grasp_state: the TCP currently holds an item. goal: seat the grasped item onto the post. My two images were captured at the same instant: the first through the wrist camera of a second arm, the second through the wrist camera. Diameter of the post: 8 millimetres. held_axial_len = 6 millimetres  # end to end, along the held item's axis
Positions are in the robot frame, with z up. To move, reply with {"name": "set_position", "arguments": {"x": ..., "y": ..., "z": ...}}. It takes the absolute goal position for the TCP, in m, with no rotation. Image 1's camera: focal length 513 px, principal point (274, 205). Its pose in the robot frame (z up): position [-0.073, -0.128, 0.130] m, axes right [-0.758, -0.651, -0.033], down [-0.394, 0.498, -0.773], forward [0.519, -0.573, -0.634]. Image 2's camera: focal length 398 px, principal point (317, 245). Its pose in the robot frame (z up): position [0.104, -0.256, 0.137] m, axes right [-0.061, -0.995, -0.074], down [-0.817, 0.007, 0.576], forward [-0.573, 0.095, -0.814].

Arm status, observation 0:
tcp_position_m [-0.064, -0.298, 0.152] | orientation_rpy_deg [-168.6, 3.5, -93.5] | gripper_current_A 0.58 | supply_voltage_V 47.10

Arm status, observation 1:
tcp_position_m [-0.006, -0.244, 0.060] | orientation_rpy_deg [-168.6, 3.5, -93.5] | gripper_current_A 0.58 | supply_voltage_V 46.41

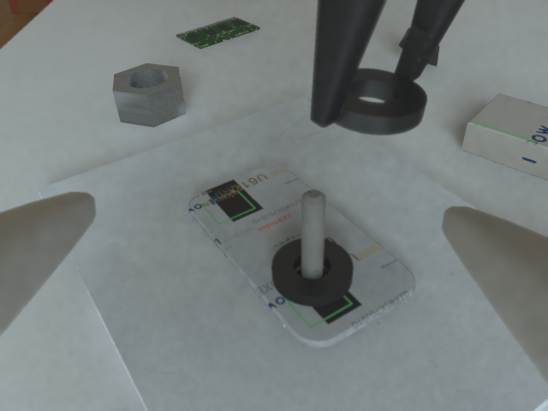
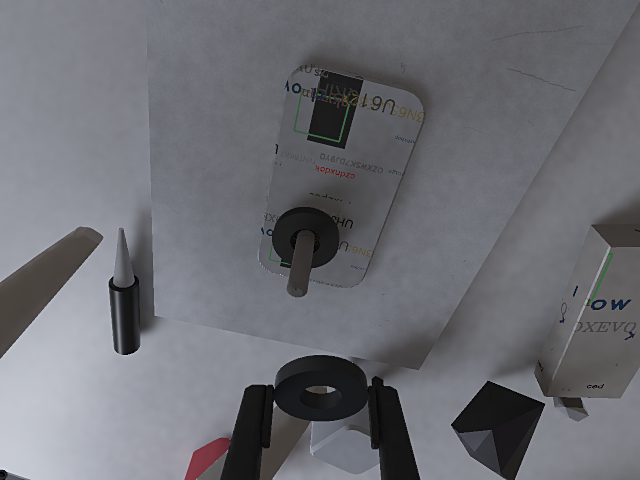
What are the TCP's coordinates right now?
[-0.006, -0.244, 0.060]

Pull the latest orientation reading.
[-168.6, 3.5, -93.5]

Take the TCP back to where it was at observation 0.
{"name": "set_position", "arguments": {"x": -0.064, "y": -0.298, "z": 0.152}}

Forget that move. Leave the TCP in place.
{"name": "set_position", "arguments": {"x": -0.006, "y": -0.244, "z": 0.060}}

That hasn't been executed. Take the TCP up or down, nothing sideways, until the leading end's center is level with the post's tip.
{"name": "set_position", "arguments": {"x": -0.006, "y": -0.244, "z": 0.030}}
